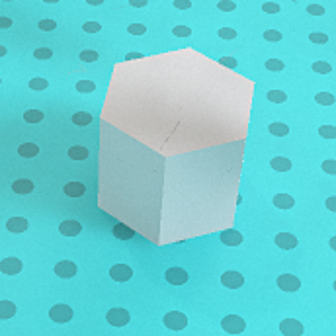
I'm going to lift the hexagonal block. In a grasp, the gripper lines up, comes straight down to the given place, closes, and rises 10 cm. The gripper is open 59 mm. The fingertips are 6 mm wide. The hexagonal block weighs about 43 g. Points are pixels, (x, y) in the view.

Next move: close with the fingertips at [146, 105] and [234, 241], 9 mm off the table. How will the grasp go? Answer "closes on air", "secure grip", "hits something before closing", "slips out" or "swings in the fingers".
secure grip
